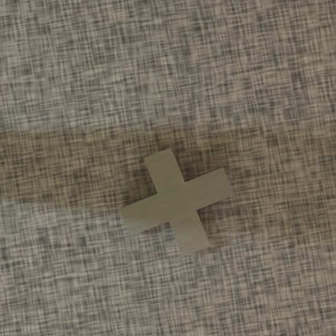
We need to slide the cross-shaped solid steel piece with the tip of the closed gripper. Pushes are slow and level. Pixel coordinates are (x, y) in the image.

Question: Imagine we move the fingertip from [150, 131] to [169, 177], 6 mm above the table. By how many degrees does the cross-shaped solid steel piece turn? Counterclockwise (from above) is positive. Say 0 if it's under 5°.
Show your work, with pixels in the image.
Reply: In the image, it goes mostly down.
The center of mass is at [176, 200].
The push's line passes through the center of mass.
Pushing down, through the center of mass, slides it with almost no turn.
Answer: 0
